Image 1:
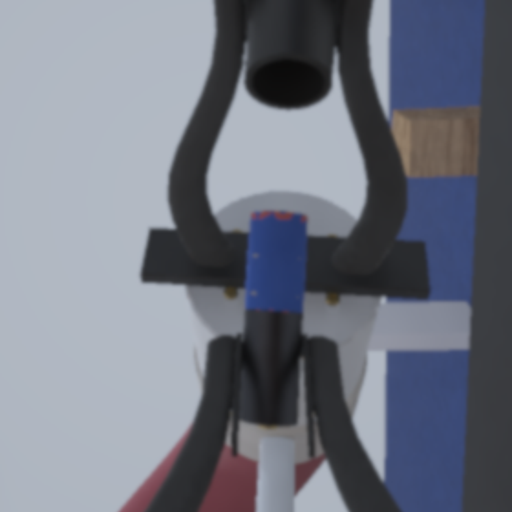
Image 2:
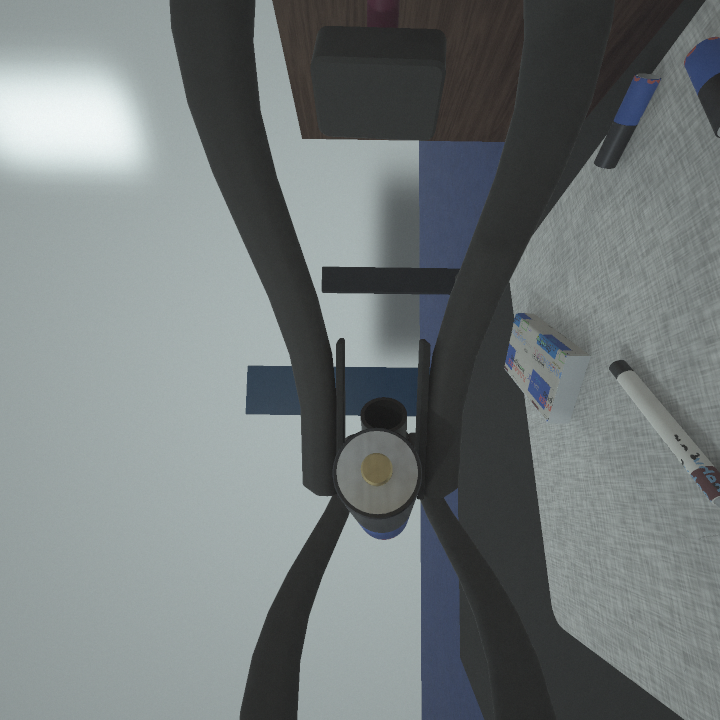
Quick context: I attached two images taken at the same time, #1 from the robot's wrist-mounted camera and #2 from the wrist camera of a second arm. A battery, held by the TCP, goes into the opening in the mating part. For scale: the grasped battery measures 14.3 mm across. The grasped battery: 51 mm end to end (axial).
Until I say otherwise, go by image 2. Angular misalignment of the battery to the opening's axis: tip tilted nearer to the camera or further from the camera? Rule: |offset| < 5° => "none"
Further
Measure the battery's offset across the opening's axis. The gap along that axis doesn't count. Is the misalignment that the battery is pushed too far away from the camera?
No
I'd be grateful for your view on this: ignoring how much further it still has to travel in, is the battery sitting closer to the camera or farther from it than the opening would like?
closer
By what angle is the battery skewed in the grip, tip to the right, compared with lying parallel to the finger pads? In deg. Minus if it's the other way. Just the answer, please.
4
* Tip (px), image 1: (279, 214)
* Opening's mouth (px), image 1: (287, 83)
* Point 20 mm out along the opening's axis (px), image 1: (283, 168)
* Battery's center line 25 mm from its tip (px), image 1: (273, 315)
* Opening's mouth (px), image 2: (383, 414)
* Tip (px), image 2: (383, 511)
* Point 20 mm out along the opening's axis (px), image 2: (382, 376)
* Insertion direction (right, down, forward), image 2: [0.07, 0.76, 0.65]
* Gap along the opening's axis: 0.008 m
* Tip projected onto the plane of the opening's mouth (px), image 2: (383, 524)
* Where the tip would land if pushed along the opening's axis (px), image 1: (280, 187)
